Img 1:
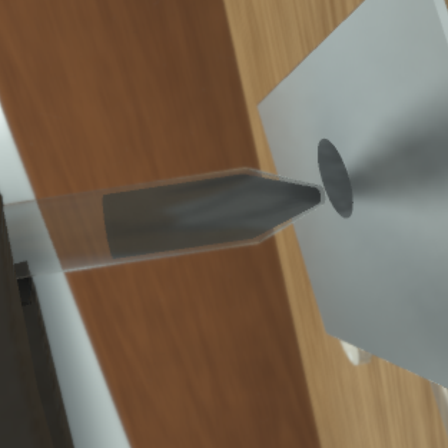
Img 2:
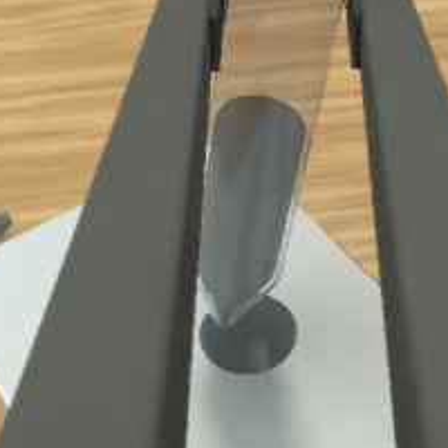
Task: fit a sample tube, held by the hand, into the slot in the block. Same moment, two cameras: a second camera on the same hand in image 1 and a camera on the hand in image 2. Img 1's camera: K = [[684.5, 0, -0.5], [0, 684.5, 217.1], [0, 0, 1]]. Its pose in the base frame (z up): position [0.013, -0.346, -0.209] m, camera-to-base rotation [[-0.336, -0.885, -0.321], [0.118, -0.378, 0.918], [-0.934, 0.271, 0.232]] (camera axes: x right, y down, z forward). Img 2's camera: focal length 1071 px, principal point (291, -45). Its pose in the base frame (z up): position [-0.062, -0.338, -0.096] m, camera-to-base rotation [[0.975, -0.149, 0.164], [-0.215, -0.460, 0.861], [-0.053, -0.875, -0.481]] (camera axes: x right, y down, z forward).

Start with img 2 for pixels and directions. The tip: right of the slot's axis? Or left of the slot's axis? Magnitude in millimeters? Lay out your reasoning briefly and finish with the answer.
Tip at (224, 317), slot at (248, 332)
Gap along the axis ≈ 2.5 mm
Pushed straight in, it lands at (224, 326)
Its miss has a component of 23.1 px left
Scale that way ≈ 5.74 px/mm
Offset = 23.1 / 5.74 = 4.0 mm
So: left, 4.0 mm

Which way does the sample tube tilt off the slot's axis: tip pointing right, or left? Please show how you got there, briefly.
Tip at (224, 317)
50 mm back along its center line: (264, 101)
If it were straight, that would be at (210, 93)
The difference has a component of 53.8 px right
At about 6.74 px/mm, that's 53.8 / 6.74 = 8.0 mm
Its back end leans asin(8.0 / 50) = 9° that way, so its tip points left
So: left

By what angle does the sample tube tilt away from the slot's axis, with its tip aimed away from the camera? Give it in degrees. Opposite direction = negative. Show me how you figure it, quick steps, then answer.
If it were straight, the sample tube would be seen about 39° from end-on
It's seen about 38° from end-on
Its back end leans 39 - 38 = 1° toward the camera, so its tip points away from the camera
So: 1

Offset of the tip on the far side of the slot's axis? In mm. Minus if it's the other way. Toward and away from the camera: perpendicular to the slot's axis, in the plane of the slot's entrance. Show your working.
Img 2: tip at (224, 317), slot at (248, 332)
Img 1: tip at (321, 195), slot at (334, 178)
Let g be the gap along the axis, d the offset away from img 2's camera, and s the offset to the right in img 2
s ≈ -4.0 mm
In img 2 it looks 2.7 mm out along the axis: 0.62 g + 0.78 d + 0.01 s = 2.7
In img 1 it looks 3.4 mm out along the axis: 0.96 g + 0.25 d - 0.15 s = 3.4
Solving: g = 2.5 mm, d = 1.5 mm
So: 1.5
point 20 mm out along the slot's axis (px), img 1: (236, 204)
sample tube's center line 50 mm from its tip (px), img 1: (85, 230)
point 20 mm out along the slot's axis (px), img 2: (244, 252)
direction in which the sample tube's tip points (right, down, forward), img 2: [-0.15, 0.82, 0.55]
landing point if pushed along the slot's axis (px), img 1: (333, 191)
